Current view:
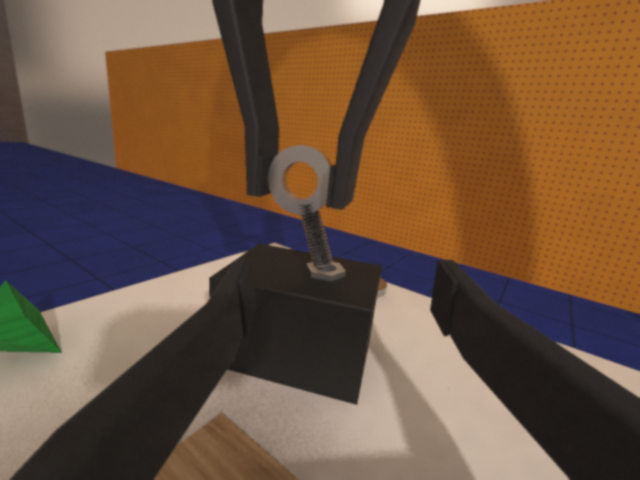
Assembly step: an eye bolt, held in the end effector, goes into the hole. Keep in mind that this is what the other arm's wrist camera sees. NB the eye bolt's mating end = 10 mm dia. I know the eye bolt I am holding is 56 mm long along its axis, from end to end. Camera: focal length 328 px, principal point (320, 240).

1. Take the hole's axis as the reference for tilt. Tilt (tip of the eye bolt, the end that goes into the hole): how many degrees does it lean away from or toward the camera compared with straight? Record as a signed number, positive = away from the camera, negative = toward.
-6.5°
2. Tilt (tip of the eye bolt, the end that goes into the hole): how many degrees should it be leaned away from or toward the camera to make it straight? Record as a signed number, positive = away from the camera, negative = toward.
6.5°
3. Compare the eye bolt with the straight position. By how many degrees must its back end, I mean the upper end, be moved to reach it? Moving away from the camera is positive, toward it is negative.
-6.5°
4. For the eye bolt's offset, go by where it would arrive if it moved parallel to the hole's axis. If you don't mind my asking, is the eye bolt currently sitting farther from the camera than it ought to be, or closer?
closer
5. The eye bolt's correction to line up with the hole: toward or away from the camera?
Away
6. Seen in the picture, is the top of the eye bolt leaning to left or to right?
left
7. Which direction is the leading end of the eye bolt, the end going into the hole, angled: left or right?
right
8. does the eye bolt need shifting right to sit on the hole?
yes
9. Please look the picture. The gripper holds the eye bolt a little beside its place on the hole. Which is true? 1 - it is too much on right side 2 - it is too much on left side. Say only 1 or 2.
2
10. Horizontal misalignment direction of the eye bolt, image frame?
left
